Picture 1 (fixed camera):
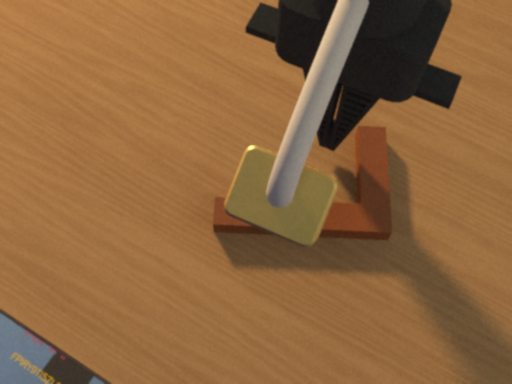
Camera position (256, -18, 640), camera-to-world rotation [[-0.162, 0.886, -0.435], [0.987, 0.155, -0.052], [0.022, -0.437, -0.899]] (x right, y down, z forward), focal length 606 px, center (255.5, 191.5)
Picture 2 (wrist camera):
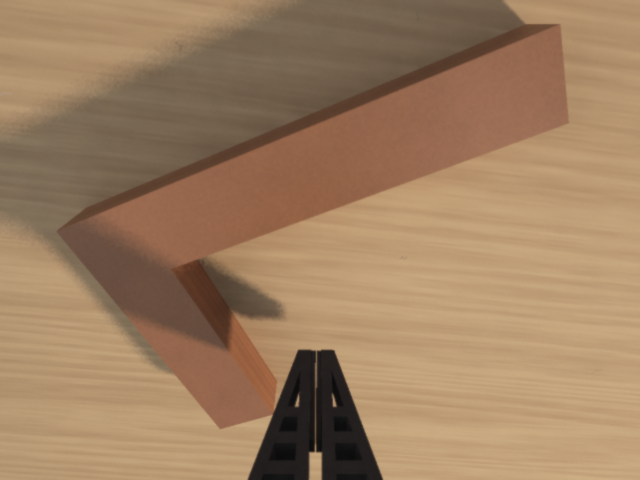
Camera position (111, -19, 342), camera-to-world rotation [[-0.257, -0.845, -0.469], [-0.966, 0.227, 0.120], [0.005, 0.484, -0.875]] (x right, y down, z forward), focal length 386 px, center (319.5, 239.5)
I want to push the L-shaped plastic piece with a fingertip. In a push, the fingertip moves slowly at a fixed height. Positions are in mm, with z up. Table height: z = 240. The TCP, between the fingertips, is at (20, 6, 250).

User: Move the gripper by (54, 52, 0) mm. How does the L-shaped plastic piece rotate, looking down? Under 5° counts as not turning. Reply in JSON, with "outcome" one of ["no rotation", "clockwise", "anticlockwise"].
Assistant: {"outcome": "clockwise"}
